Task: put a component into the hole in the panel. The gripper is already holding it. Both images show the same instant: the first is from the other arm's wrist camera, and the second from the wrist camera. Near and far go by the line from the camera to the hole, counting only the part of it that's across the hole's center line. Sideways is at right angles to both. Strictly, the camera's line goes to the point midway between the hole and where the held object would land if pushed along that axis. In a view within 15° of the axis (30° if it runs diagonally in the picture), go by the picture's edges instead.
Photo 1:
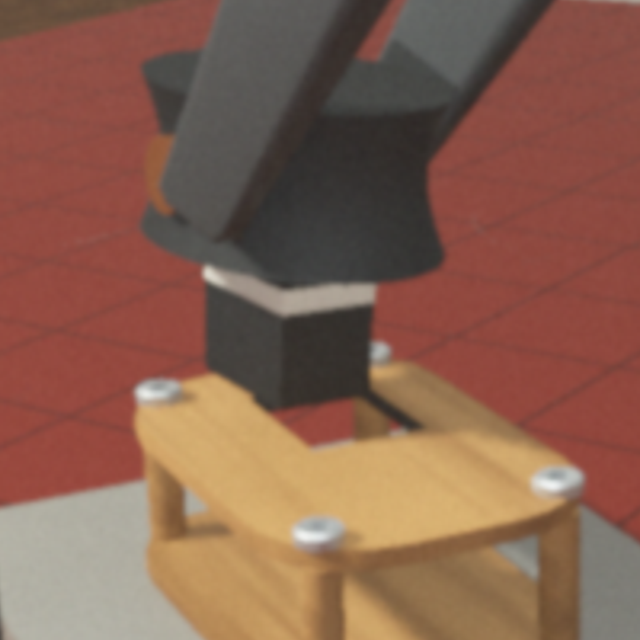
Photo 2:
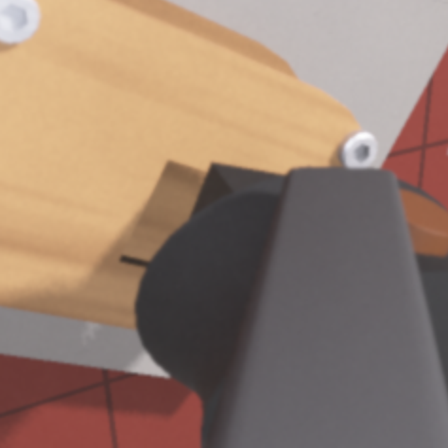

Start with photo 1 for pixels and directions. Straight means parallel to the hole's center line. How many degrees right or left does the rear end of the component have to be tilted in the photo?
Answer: 3.9° left.
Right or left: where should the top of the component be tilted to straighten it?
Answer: left
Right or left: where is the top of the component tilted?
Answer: right
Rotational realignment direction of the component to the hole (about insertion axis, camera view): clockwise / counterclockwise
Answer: clockwise
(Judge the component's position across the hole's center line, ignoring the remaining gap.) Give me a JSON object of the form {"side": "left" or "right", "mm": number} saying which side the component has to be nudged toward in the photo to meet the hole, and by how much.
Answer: {"side": "right", "mm": 6.2}
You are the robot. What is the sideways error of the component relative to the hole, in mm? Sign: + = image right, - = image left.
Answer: -6.2 mm
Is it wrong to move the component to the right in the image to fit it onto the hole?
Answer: No
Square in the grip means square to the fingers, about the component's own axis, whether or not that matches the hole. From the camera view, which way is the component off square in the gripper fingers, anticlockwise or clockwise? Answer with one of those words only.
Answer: clockwise
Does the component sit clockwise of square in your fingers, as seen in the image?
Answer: Yes
